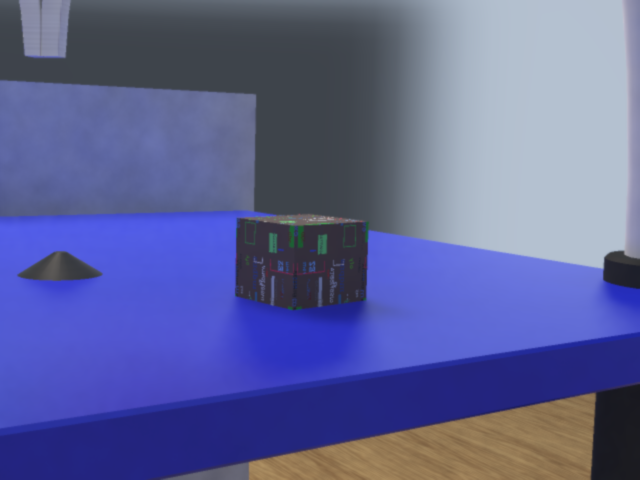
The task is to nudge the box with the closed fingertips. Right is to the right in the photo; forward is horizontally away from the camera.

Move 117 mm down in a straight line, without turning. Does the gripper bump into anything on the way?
No.
